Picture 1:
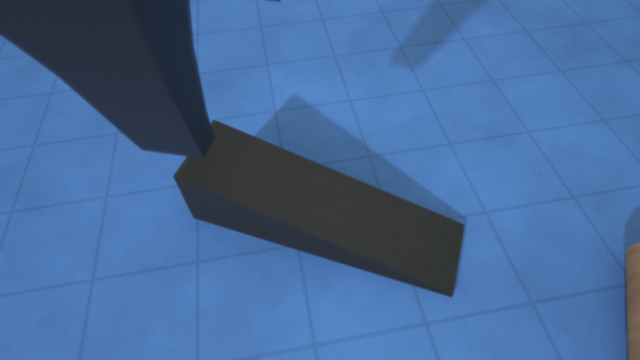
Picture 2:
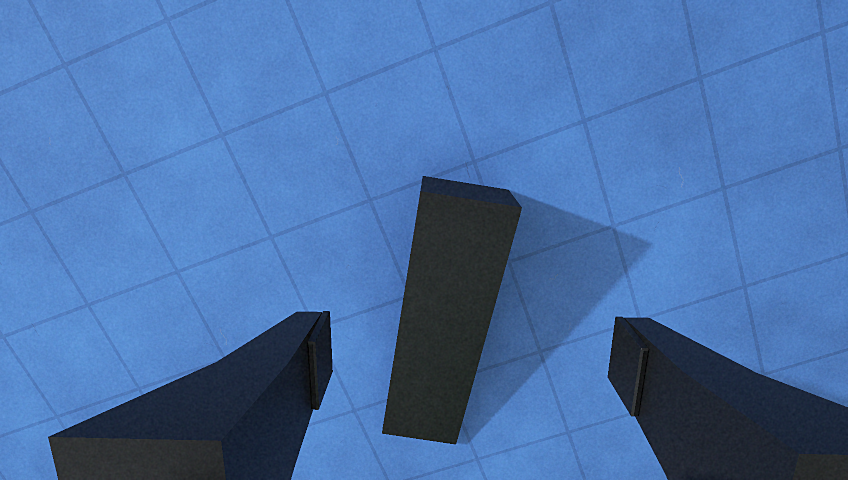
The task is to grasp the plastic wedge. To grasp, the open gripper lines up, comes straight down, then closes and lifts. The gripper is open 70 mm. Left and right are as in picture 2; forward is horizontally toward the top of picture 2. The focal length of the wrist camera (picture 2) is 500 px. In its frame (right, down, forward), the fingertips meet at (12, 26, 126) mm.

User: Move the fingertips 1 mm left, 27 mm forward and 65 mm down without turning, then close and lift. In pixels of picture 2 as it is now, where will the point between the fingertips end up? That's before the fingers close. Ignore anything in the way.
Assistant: (456, 190)

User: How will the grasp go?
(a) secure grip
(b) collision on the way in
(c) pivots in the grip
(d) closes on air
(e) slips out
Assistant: a
